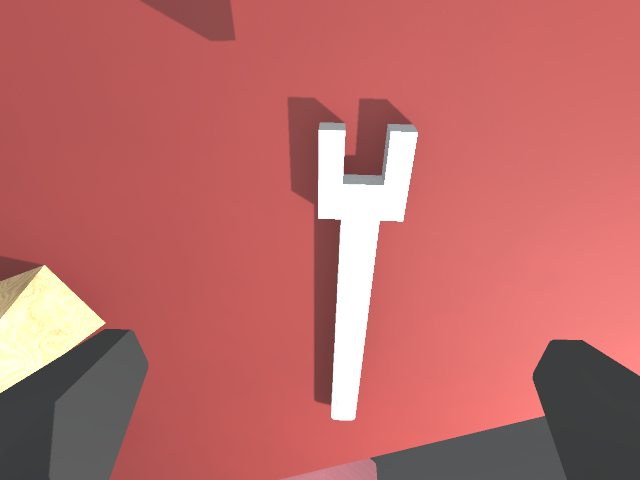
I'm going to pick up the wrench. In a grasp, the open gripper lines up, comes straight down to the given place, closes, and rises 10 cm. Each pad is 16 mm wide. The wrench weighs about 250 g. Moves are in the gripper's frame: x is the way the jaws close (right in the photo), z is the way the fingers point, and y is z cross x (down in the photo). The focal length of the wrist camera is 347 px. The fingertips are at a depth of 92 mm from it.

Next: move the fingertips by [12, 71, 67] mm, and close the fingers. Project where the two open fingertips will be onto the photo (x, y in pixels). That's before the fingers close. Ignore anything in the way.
[260, 332] and [458, 337]

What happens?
It's held firmly, and lifts cleanly.

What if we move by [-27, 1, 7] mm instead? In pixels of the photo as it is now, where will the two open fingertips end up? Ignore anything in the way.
[65, 327] and [428, 335]

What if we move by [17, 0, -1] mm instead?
[200, 350] and [609, 361]

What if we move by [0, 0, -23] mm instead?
[91, 433] and [595, 452]

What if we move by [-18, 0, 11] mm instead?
[101, 316] and [459, 323]

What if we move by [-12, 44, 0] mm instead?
[147, 430] and [458, 442]

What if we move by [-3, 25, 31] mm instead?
[190, 323] and [468, 330]

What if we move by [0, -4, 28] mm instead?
[177, 272] and [503, 277]
